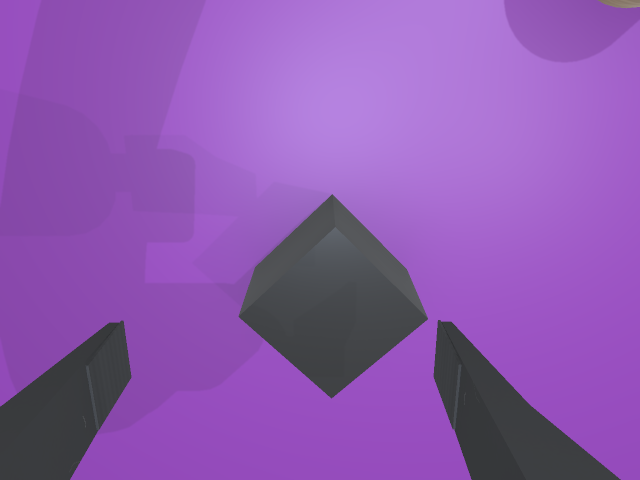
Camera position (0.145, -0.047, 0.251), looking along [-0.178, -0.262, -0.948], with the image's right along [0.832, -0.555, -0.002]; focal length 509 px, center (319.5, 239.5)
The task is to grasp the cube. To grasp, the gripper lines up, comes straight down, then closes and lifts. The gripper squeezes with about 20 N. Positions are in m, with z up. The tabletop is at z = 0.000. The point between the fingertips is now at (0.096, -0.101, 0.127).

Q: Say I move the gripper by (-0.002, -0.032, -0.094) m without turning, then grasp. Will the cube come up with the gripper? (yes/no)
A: yes

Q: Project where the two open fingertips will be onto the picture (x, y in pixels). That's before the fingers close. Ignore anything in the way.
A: (241, 297) and (423, 297)

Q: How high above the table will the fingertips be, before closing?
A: 0.033 m

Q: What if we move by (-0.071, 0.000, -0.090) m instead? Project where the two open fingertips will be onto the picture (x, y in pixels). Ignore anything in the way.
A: (81, 323) and (262, 322)

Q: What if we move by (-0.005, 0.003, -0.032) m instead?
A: (145, 299) and (398, 298)

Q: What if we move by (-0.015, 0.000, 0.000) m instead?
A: (86, 375) and (388, 375)

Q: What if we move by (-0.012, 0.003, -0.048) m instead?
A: (145, 291) and (375, 291)
